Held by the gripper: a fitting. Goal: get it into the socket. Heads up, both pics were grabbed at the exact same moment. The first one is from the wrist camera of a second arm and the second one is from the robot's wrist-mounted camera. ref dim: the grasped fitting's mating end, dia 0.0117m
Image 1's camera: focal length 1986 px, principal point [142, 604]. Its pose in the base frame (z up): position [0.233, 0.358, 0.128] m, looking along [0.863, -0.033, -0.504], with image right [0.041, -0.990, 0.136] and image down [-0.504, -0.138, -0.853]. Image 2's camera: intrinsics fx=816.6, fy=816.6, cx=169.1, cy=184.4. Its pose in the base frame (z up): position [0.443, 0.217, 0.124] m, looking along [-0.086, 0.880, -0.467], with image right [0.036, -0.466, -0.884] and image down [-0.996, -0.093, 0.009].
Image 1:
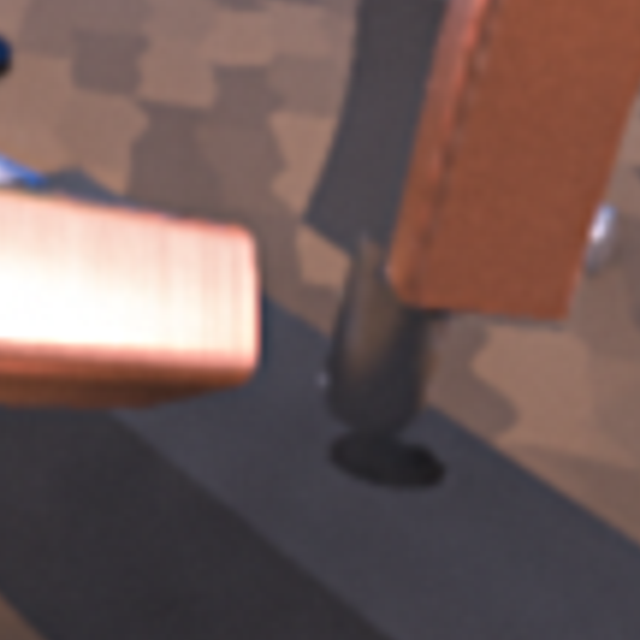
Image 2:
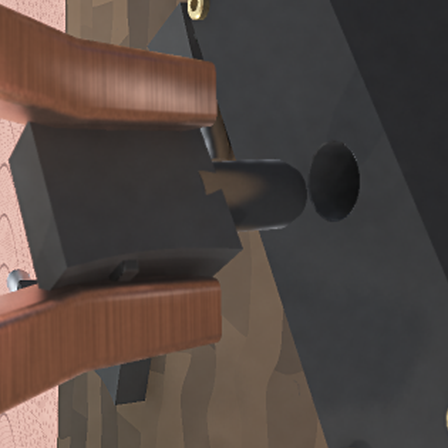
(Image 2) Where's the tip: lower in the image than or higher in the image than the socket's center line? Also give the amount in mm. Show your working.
Tip at [290, 192], socket at [332, 181]
Gap along the axis ≈ 6.0 mm
Pushed straight in, it lands at [318, 192]
Its miss has a component of 11.0 px toward the bottom of the picture
Scale that way ≈ 5.82 px/mm
Offset = 11.0 / 5.82 = 1.9 mm
So: Lower, 1.9 mm
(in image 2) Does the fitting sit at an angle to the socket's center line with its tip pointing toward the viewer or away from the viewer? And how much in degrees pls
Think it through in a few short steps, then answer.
Tip at [290, 192]
30 mm back along its center line: [134, 203]
If it were straight, that would be at [131, 195]
The difference has a component of 3.0 px toward the viewer
At about 2.8 px/mm, that's 3.0 / 2.8 = 1.1 mm
Its back end leans asin(1.1 / 30) = 2° that way, so its tip points away from the viewer
So: Away, 2°
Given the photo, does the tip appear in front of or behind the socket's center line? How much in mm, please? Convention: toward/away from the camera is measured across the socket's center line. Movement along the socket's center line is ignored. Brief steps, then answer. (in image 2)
Image 2: tip at [290, 192], socket at [332, 181]
Image 1: tip at [367, 415], socket at [387, 459]
Let g be the gap along the axis, d the offset away from image 2's camera, and s the offset downward in image 2
s ≈ 1.9 mm
In image 2 it looks 7.0 mm out along the axis: 0.78 g + 0.63 d - 0.01 s = 7.0
In image 1 it looks -3.1 mm across the axis (right is positive): -0.97 d + 0.26 s = -3.1
Solving: g = 6.0 mm, d = 3.7 mm
So: Behind, 3.7 mm
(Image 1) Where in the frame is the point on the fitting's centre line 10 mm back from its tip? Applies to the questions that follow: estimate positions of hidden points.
[389, 331]
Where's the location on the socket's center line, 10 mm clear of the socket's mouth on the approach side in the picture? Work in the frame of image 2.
[284, 181]
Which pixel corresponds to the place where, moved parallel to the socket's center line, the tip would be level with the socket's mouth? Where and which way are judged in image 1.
[356, 464]
